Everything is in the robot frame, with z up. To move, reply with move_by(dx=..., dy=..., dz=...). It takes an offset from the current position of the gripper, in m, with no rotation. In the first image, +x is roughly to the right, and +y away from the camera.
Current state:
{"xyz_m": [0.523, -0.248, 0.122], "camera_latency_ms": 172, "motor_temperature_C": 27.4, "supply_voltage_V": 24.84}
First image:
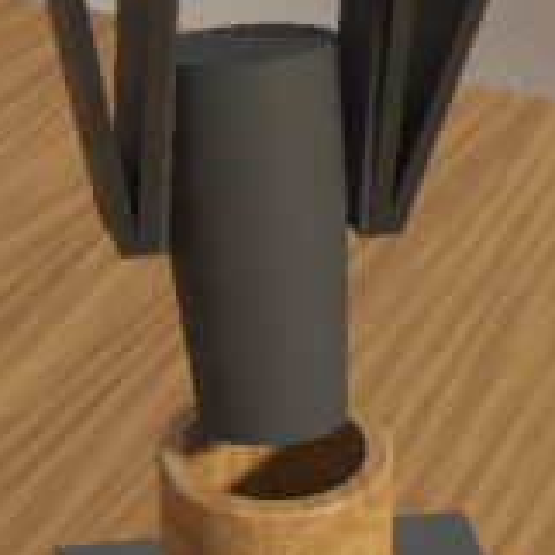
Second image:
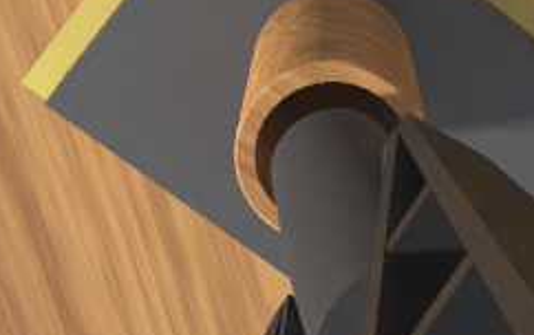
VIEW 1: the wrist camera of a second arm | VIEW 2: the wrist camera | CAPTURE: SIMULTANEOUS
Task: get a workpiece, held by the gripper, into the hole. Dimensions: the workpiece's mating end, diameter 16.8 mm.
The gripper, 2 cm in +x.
move_by(dx=0.020, dy=0.000, dz=0.000)
